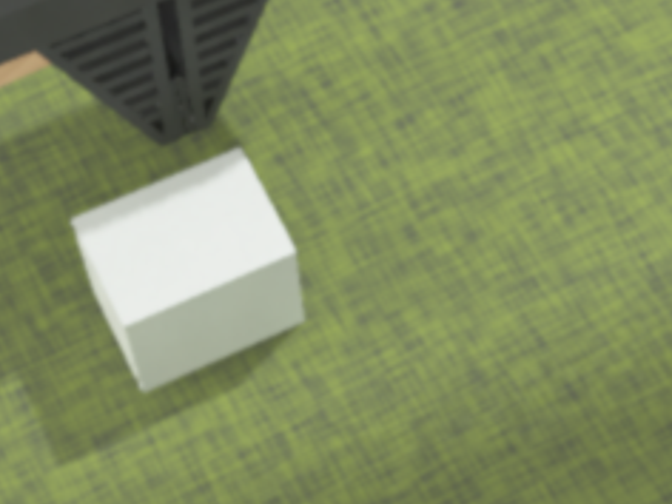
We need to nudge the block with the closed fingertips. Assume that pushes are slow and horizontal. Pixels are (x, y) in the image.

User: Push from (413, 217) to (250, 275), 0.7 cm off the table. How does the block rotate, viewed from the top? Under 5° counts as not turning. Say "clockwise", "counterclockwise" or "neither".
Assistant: neither
